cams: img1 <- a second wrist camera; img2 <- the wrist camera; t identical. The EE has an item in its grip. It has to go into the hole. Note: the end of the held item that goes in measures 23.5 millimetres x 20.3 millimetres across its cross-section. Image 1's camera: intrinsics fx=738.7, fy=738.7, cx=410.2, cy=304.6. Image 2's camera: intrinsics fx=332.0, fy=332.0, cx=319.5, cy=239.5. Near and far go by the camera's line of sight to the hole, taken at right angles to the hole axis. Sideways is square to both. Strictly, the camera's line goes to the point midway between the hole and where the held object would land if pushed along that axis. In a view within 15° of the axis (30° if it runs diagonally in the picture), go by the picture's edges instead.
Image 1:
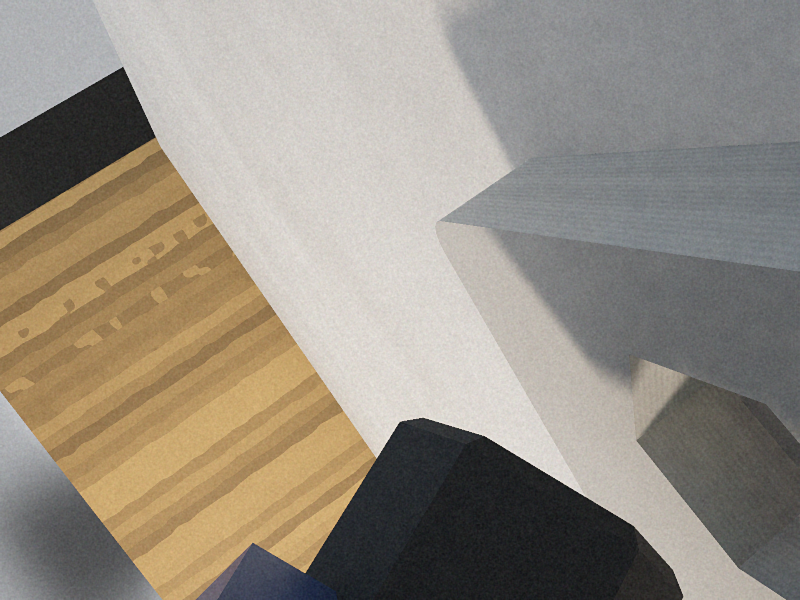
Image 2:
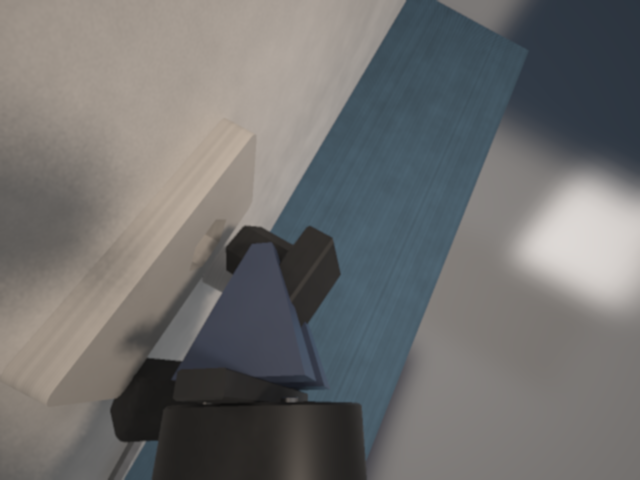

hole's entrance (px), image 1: (749, 501)
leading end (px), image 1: (542, 490)
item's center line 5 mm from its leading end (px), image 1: (509, 551)
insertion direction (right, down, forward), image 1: [0.80, -0.56, 0.19]
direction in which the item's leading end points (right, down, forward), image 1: [0.53, -0.82, 0.23]
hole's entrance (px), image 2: (208, 244)
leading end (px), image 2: (242, 246)
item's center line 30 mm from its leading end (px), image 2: (298, 281)
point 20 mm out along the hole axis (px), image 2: (253, 268)
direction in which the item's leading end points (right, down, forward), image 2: [-0.82, -0.45, 0.36]
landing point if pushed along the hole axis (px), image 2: (220, 234)
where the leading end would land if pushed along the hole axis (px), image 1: (647, 407)
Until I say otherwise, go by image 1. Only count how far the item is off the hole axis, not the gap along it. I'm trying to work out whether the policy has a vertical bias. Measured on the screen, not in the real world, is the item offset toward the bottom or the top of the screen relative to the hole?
Top
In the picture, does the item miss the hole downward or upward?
It misses upward in the picture.
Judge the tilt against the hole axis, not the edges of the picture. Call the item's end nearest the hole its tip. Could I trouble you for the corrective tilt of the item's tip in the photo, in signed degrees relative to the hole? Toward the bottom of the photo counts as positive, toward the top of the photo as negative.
+21.1°
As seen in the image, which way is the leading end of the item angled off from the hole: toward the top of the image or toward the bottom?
top
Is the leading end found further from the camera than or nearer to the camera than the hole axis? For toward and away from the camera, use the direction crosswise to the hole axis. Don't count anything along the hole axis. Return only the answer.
further
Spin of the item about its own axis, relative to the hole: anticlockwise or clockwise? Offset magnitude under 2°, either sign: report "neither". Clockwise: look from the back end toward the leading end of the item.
anticlockwise
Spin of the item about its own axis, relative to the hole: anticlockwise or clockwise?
anticlockwise
